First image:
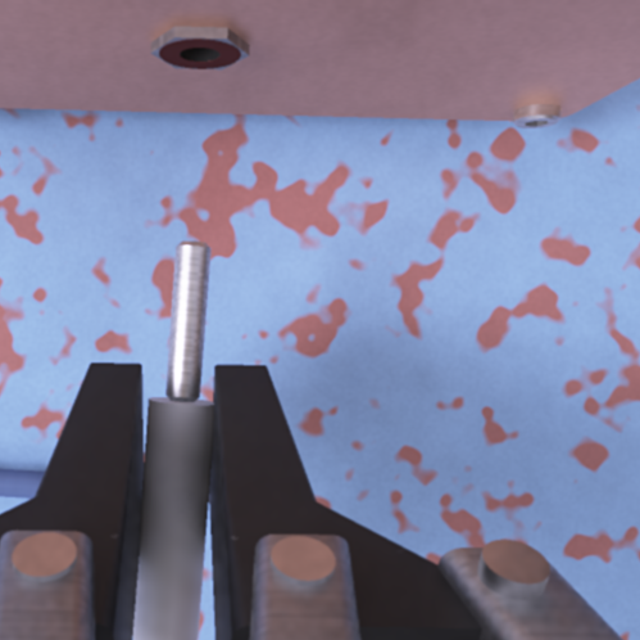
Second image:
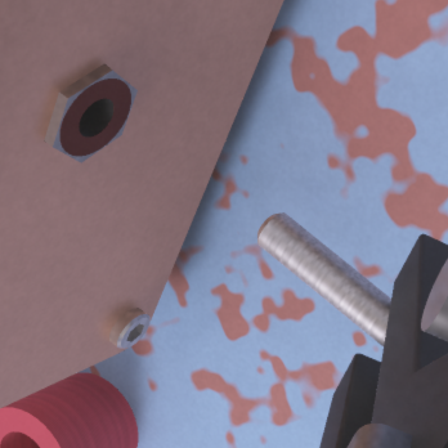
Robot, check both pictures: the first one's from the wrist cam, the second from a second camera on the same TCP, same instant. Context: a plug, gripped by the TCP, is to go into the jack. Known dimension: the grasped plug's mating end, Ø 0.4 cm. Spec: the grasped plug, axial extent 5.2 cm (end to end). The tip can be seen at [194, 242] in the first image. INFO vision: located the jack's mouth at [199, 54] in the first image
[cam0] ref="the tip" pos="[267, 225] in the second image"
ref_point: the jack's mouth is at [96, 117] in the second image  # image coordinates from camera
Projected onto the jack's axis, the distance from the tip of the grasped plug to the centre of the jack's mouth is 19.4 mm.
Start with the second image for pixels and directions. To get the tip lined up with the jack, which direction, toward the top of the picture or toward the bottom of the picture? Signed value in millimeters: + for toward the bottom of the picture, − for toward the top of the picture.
+1.5
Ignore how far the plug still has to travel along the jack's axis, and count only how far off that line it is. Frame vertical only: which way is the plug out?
Toward the top
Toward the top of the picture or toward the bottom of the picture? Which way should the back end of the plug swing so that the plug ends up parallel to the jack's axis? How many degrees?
up, 2 degrees
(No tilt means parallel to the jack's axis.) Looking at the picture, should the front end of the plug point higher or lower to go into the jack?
lower
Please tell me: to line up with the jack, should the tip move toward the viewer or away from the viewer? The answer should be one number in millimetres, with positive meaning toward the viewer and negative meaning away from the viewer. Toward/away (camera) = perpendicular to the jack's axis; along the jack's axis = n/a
+2.6
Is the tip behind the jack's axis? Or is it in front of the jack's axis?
behind
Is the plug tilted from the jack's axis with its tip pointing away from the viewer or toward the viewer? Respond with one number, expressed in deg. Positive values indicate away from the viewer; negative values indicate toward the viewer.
-1
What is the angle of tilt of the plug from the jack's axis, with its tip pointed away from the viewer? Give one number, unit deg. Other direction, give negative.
-1
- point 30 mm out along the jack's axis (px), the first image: [192, 336]
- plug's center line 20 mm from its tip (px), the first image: [181, 418]
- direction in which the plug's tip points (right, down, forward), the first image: [0.07, -0.99, -0.08]
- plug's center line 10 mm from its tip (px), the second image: [346, 289]
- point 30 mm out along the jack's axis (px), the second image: [337, 297]
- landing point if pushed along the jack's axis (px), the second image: [118, 115]
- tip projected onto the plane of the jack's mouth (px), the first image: [198, 64]
